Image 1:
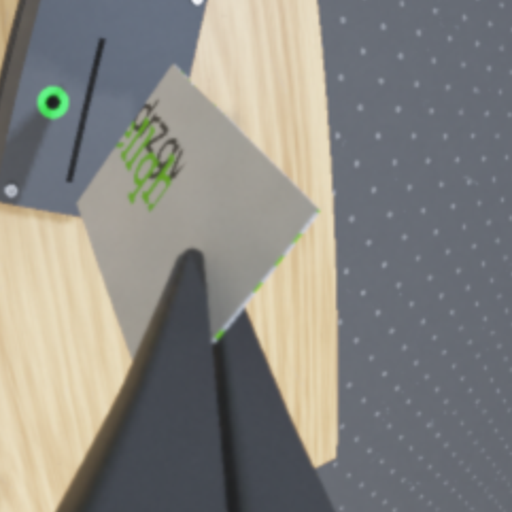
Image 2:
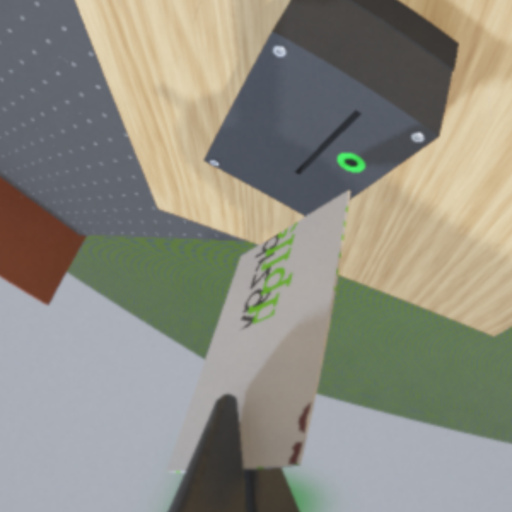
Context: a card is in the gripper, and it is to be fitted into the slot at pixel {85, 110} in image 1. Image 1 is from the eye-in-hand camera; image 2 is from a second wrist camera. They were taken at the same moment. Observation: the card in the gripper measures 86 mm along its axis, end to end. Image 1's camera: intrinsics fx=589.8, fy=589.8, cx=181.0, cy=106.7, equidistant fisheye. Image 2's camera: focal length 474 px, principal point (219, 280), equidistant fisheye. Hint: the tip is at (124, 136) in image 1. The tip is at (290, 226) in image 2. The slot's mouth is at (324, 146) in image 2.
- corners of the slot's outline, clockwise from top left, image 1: (99, 37), (105, 39), (72, 183), (65, 181)
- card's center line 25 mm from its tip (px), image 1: (145, 173)
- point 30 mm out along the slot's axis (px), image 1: (111, 114)
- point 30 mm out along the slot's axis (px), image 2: (299, 206)
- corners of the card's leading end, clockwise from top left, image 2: (243, 254), (345, 192), (347, 193), (245, 255)
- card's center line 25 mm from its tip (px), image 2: (275, 282)
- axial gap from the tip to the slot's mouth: 41.8 mm
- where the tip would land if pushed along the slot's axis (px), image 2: (327, 137)
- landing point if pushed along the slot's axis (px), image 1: (85, 125)

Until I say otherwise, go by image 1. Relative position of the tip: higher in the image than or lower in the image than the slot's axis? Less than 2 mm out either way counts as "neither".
lower

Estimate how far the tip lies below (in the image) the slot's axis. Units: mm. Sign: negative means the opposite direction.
5.7

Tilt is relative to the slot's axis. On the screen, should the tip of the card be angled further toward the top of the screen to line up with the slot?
No

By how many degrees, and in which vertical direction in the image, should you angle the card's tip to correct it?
19° down

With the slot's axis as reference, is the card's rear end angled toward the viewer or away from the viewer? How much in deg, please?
toward, 1 degree

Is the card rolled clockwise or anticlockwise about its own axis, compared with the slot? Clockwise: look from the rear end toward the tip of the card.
clockwise

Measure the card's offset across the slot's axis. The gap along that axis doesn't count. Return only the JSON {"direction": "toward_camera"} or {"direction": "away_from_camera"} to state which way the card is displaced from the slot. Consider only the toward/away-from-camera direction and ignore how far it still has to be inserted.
{"direction": "away_from_camera"}

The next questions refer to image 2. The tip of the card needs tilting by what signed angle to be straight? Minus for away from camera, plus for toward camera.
+19°

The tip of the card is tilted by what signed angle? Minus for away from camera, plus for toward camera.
-19°

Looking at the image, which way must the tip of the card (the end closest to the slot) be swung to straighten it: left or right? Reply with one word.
right

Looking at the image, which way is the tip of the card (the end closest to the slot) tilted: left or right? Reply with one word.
left
